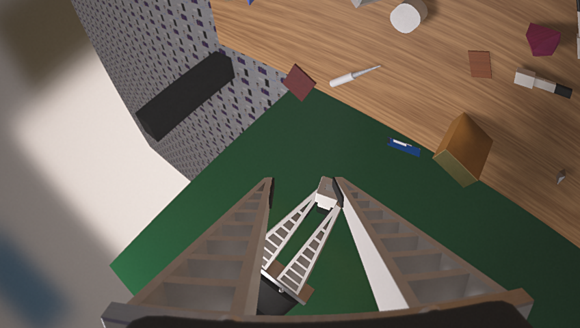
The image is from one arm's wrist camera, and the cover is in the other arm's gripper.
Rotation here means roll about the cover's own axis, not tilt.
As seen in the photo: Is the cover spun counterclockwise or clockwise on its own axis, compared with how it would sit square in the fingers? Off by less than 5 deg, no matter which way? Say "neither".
counterclockwise
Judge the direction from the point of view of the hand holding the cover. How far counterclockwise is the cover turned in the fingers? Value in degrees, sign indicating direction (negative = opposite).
-17
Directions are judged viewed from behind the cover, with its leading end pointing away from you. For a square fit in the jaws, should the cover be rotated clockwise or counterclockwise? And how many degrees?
counterclockwise, 17 deg
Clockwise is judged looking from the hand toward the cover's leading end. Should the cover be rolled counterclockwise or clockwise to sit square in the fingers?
counterclockwise
